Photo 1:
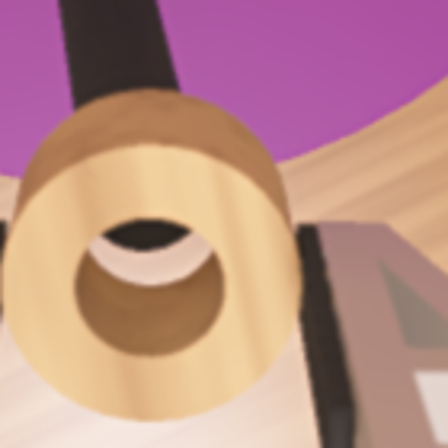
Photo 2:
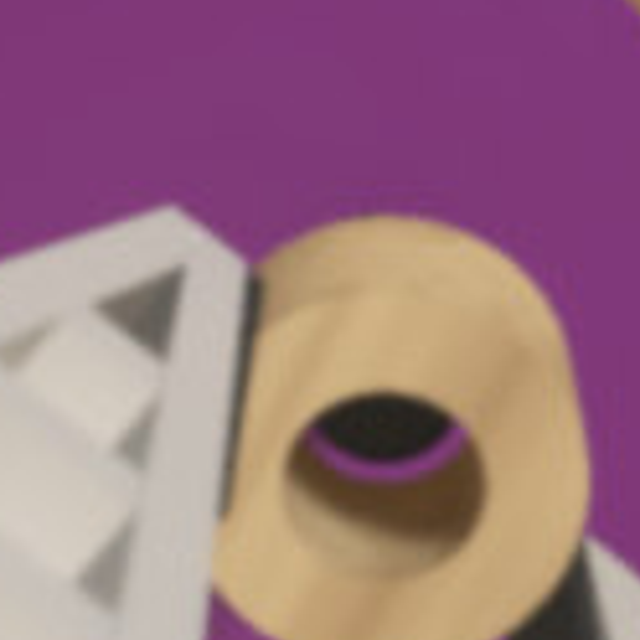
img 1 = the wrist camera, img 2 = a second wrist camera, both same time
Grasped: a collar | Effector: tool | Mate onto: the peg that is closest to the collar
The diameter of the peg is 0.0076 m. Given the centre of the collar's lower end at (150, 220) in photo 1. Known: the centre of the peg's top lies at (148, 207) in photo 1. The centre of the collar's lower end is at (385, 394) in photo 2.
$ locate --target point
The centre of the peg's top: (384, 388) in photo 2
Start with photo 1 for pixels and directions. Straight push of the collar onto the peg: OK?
Not yet. Swing the collar's rear end 4.2° to the right and 10.0° further from the camera, pivoting on its leading end. Then push it straight on.
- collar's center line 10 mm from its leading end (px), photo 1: (149, 280)
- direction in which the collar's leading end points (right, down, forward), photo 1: [0.08, -0.39, 0.92]
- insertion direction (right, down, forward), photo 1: [-0.03, -0.53, 0.85]
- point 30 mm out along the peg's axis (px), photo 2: (397, 527)
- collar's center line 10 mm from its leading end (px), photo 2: (383, 476)
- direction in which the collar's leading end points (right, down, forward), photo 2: [0.08, -0.39, 0.92]
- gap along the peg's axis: 1.7 mm
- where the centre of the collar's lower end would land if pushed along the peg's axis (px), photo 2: (384, 388)
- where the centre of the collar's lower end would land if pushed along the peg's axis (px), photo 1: (148, 207)
